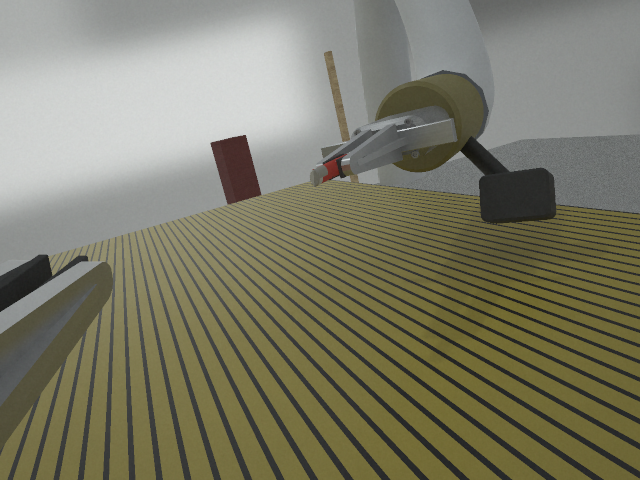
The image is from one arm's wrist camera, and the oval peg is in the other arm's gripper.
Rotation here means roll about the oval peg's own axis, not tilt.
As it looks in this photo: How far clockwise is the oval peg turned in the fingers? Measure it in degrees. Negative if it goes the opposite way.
13

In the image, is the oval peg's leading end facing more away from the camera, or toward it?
toward

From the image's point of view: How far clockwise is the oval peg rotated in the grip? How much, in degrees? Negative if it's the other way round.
13
